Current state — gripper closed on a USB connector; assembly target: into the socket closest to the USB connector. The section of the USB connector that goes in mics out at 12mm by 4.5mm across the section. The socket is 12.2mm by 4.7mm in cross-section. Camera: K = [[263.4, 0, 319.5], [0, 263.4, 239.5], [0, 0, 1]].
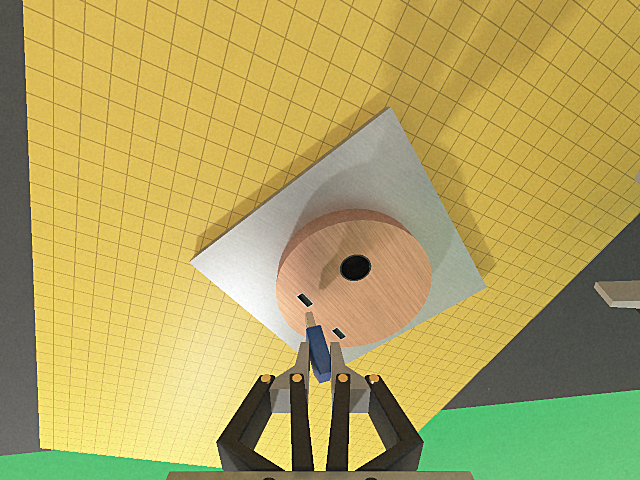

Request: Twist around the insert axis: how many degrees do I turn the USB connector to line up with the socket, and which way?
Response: 36.5°, counterclockwise
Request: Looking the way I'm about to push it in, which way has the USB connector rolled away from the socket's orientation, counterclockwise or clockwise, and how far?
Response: Clockwise, 36.5°.
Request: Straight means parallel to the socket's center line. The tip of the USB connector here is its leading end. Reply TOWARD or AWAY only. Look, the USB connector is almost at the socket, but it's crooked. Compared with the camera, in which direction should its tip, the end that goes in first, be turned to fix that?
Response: AWAY
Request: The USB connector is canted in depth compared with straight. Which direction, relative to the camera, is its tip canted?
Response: Toward the camera
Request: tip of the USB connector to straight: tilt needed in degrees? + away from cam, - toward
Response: +14.2°
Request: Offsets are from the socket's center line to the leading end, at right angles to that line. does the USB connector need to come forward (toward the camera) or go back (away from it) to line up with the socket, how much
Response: forward, 3.0 mm
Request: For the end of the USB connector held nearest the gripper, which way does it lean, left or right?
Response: right
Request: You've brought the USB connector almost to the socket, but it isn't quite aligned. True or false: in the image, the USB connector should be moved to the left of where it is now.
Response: True
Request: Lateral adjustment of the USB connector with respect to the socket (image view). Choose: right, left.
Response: Left
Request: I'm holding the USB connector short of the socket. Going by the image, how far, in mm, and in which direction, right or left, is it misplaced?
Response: 1.8 mm, right
